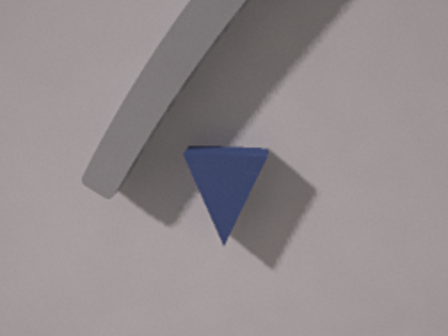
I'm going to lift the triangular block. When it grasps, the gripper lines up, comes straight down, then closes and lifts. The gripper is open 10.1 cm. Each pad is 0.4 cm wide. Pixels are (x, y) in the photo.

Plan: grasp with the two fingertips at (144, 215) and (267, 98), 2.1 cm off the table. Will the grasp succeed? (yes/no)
no
